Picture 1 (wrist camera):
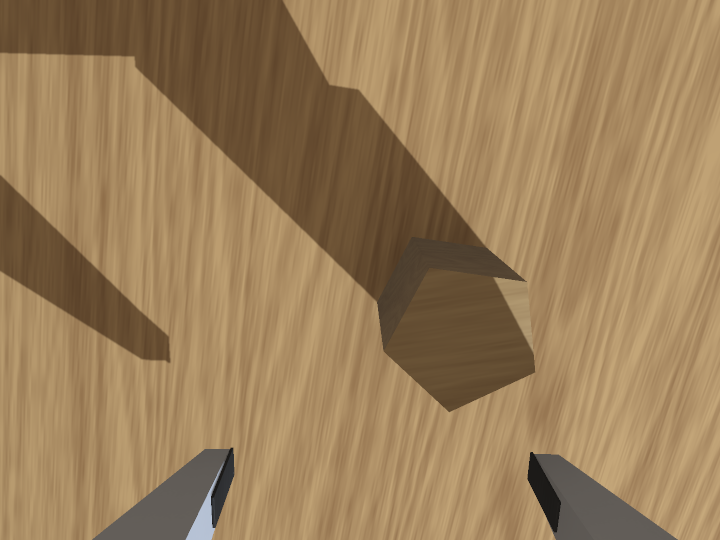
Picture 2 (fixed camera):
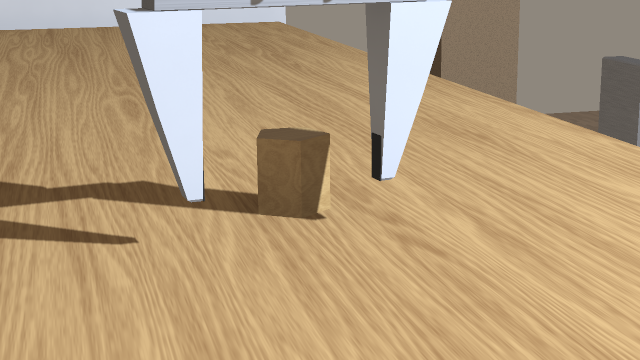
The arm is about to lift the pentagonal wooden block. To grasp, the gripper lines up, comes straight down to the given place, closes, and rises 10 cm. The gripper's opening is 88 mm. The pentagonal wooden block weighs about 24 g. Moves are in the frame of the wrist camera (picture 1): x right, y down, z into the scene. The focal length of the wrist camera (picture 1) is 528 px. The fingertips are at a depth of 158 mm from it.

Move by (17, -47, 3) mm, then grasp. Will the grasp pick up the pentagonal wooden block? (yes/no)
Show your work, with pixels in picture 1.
Open fingertips: (293, 303) and (580, 309)
Their height above the table: 9 mm
Way in: clear.
The fingers overlap it by 31 mm from their tips.
Width at the pads: 37 mm
Once gripped, the pads press on it about 5° from head-on.
Weight: about 24 g
Center of mass: (450, 312), 3 mm horizontally from the middle of where it's gripped
The pads can hold that.
Answer: yes

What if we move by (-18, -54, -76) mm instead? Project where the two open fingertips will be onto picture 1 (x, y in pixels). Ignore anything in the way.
(1, 285) and (570, 296)

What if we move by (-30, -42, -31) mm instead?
(76, 332) and (443, 339)

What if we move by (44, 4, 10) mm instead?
(381, 463) and (656, 467)

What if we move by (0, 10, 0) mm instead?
(234, 492) and (528, 497)
